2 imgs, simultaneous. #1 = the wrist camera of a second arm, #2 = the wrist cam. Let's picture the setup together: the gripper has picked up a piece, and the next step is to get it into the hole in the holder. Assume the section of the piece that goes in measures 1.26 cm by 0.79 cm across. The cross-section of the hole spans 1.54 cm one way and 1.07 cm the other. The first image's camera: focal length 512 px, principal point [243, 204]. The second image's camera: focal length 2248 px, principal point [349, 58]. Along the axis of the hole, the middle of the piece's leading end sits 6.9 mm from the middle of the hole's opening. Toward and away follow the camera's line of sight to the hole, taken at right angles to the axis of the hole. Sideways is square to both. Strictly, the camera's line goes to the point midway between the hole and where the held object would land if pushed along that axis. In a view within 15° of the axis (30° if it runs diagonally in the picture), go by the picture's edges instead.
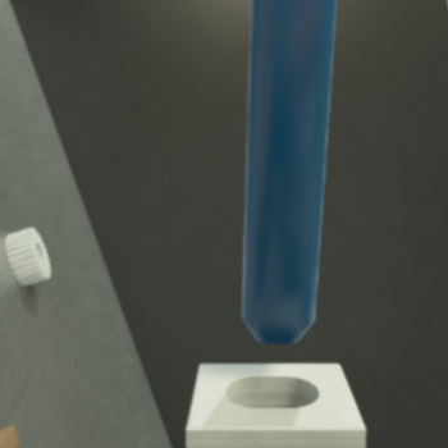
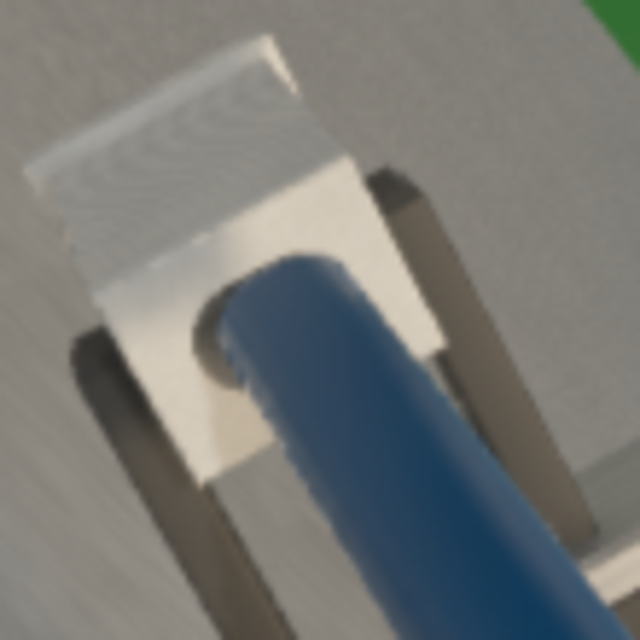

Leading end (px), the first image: [277, 337]
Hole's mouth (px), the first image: [272, 391]
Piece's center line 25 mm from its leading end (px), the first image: [284, 197]
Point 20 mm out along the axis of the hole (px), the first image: [272, 272]
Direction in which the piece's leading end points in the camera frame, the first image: [-0.03, 0.97, 0.25]
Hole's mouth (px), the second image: [273, 322]
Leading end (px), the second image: [272, 291]
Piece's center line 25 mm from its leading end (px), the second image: [368, 430]
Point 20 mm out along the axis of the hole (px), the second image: [325, 410]
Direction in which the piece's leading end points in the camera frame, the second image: [-0.32, -0.33, 0.89]
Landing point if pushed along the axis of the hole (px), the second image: [256, 264]
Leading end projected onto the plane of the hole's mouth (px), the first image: [277, 375]
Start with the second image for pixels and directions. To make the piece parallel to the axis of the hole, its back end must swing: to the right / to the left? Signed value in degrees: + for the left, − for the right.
2
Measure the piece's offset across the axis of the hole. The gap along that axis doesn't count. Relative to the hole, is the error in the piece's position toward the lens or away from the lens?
Toward the lens
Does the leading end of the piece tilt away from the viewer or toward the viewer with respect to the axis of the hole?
Toward
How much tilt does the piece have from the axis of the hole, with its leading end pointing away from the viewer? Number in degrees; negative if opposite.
-7
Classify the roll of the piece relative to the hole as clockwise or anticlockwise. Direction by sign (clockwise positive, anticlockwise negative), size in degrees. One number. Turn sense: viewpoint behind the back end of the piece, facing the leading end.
-4
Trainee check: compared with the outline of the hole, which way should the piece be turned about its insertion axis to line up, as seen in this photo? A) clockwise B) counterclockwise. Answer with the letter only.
A
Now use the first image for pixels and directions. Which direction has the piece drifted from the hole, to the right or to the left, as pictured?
It has drifted to the right.
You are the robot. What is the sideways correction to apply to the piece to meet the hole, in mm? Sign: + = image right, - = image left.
-1 mm
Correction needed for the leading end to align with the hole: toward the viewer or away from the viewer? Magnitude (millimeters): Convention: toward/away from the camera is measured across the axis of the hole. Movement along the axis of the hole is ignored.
6 mm toward
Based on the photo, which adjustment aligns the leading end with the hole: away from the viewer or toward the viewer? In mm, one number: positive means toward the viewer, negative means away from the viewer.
6
